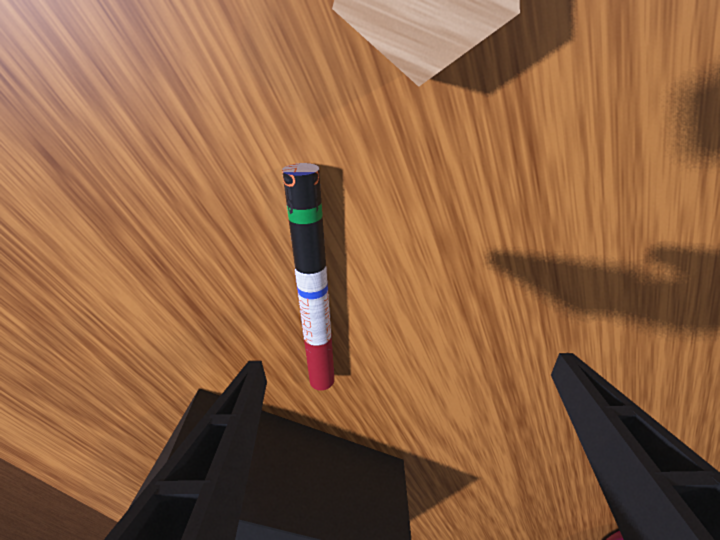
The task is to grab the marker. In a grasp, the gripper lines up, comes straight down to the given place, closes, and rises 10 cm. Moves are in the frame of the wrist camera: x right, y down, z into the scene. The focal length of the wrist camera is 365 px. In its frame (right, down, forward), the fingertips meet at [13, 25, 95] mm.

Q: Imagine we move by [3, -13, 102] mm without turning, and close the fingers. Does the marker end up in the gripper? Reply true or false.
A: false

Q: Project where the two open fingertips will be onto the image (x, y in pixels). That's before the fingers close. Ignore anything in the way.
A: [319, 294] and [458, 290]
